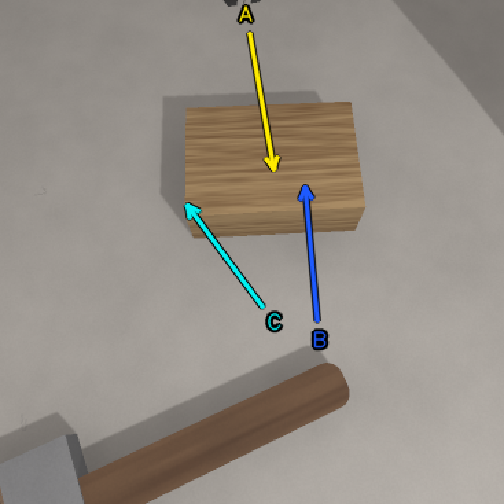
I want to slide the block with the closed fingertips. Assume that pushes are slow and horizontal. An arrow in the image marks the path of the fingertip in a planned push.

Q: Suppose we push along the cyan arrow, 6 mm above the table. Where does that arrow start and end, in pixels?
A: From (262, 306) to (187, 205)

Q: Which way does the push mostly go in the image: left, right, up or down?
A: up

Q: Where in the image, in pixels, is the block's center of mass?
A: (271, 170)

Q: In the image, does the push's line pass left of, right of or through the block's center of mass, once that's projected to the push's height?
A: Left of it

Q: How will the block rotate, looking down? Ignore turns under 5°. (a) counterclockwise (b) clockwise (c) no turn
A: b
